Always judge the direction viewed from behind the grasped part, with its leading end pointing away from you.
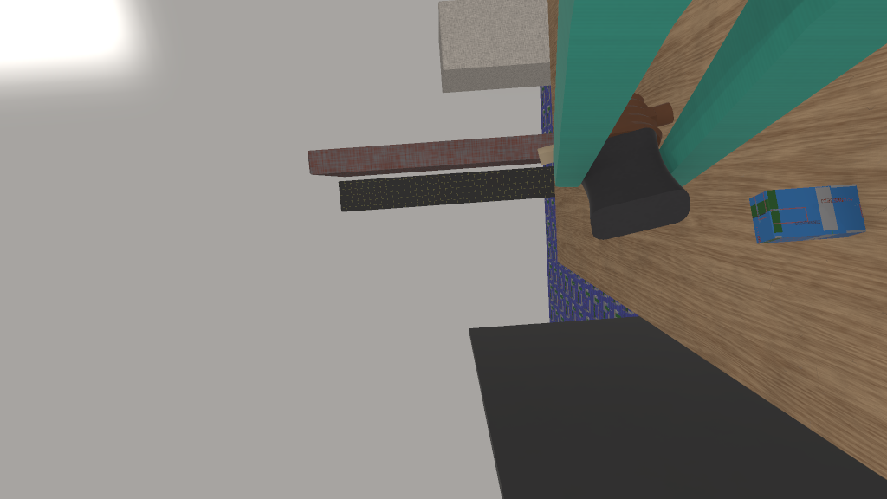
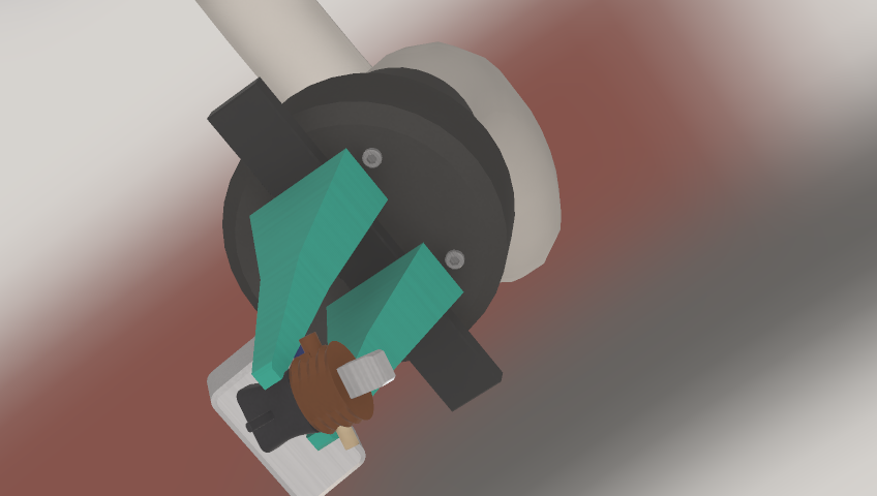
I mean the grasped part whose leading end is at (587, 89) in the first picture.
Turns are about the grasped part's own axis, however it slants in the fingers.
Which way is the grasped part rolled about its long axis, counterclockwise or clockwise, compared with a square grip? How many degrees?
Counterclockwise, 18.9°
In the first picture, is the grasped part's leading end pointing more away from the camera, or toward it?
Away
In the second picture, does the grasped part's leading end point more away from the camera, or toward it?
Toward
